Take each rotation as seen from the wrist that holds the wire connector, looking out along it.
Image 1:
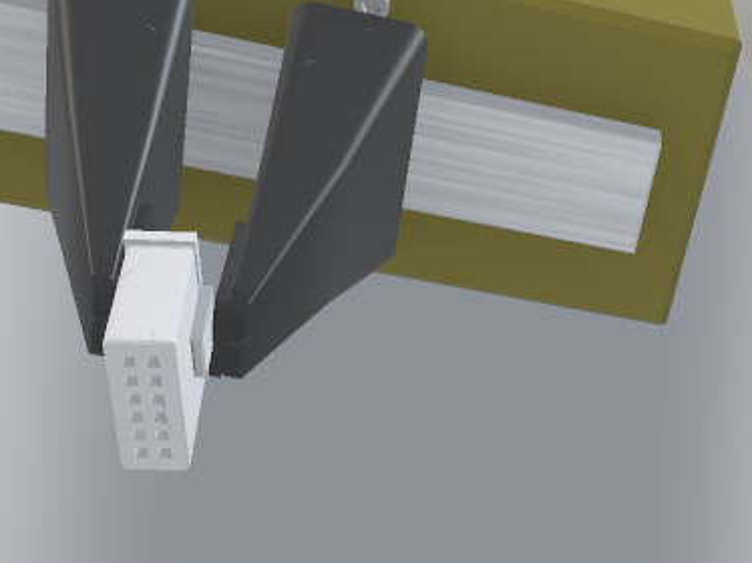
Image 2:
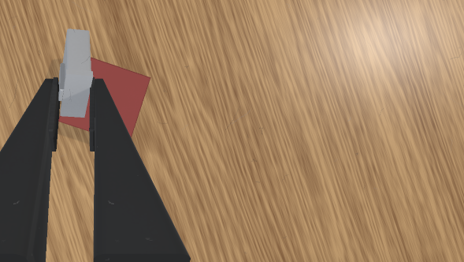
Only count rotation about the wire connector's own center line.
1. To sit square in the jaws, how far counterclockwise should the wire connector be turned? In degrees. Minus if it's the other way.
+9

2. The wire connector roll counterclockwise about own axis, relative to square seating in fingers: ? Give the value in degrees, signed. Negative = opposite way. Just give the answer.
-9
